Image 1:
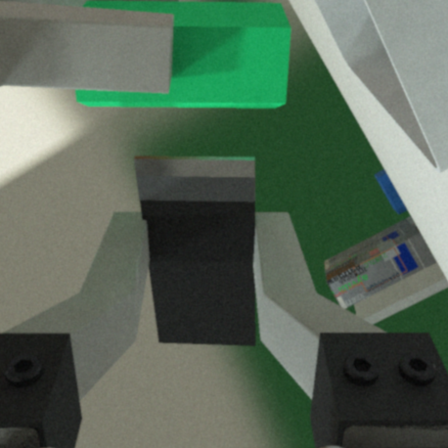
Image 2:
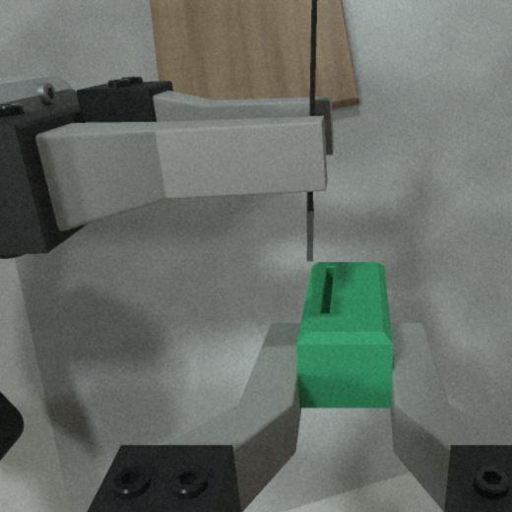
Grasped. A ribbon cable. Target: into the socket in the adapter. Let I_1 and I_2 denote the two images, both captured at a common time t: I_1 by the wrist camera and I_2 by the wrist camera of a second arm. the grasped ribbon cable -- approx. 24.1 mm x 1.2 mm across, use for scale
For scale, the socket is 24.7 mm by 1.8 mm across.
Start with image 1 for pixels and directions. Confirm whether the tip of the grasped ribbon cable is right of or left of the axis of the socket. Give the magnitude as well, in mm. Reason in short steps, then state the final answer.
Tip at (194, 158), socket at (195, 101)
Gap along the axis ≈ 10.6 mm
Pushed straight in, it lands at (193, 108)
Its miss has a component of 2.5 px left
Scale that way ≈ 5.21 px/mm
Offset = 2.5 / 5.21 = 0.5 mm
So: 0.5 mm left

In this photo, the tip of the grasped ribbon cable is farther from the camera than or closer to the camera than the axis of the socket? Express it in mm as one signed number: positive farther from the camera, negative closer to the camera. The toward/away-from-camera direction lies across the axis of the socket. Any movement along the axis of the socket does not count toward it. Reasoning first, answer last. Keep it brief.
Image 1: tip at (194, 158), socket at (195, 101)
Image 2: tip at (309, 242), socket at (328, 287)
Let g be the gap along the axis, d the offset away from image 1's camera, and s the offset to the right in image 1
s ≈ -0.5 mm
In image 1 it looks 11.2 mm out along the axis: 0.92 g - 0.39 d = 11.2
In image 2 it looks -3.8 mm across the axis (right is positive): 1.0 d + 0.09 s = -3.8
Solving: g = 10.6 mm, d = -3.8 mm
So: -3.8

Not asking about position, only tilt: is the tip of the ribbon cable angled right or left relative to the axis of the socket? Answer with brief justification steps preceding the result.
Tip at (194, 158)
50 mm back along its center line: (206, 332)
If it were straight, that would be at (196, 340)
The difference has a component of 9.9 px right
At about 4.12 px/mm, that's 9.9 / 4.12 = 2.4 mm
Its back end leans asin(2.4 / 50) = 3° that way, so its tip points left
So: Left

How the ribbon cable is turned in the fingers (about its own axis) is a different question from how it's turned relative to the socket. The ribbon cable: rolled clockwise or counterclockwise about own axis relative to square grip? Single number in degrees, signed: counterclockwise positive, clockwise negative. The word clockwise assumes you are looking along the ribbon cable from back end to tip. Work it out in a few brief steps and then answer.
Across its tip, its midline runs from (134, 157) to (254, 158)
Square in the fingers, that would run from (133, 160) to (254, 156)
So it's rolled about 5° counterclockwise
So: 5

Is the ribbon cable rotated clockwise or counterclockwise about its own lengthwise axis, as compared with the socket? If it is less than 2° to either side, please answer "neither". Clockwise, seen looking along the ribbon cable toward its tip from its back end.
Counterclockwise

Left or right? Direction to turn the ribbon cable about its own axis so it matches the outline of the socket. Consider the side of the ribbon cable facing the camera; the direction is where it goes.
Right

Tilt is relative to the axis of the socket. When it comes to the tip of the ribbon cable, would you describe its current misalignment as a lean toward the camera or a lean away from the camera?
Toward

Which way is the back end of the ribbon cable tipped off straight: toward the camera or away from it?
The back end is tipped away from the camera.
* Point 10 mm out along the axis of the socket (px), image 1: (196, 146)
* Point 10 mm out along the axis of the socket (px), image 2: (327, 244)
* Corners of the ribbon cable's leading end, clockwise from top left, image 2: (306, 227), (311, 227), (312, 261), (306, 261)
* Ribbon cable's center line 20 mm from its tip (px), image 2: (311, 147)
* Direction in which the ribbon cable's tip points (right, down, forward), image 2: [-0.05, 0.94, 0.35]
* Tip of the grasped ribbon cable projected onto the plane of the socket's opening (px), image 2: (310, 288)

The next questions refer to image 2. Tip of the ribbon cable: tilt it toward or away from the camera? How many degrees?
Away, 2°
